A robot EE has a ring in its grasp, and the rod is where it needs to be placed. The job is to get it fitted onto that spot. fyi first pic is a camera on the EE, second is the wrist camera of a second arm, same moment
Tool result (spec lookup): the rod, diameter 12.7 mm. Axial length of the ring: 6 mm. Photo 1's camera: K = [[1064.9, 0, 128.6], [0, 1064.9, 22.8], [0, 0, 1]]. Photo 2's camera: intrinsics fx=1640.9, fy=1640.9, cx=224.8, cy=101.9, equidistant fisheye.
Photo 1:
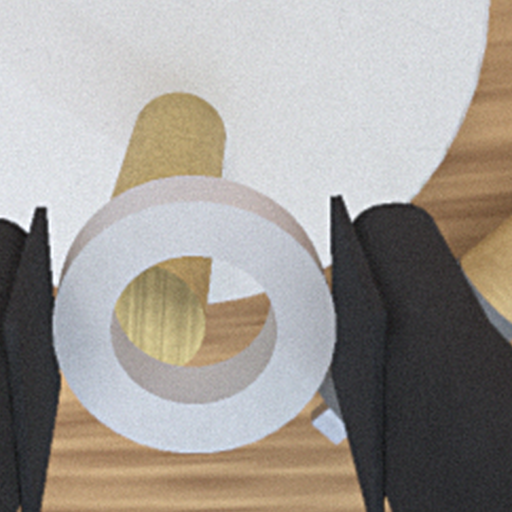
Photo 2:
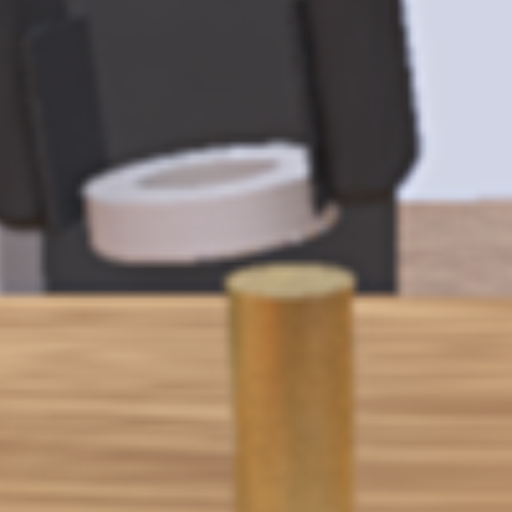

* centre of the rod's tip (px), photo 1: (139, 321)
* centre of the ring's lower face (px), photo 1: (192, 297)
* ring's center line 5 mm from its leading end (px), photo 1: (193, 328)
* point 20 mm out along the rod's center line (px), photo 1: (108, 463)
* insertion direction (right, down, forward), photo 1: [0.13, -0.30, 0.95]
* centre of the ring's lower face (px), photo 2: (215, 229)
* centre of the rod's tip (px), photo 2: (290, 280)
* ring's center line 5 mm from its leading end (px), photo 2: (208, 178)
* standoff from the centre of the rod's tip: 6 mm
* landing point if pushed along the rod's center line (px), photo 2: (217, 295)
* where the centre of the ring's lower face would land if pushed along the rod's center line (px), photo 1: (197, 260)
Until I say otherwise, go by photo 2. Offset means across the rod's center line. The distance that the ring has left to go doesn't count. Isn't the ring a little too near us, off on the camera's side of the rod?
Yes
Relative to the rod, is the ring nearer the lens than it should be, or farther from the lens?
Nearer
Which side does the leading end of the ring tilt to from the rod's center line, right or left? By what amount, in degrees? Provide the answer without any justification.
right, 6 deg
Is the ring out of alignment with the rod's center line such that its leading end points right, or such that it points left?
right
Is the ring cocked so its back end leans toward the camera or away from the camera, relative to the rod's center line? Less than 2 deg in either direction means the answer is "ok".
ok
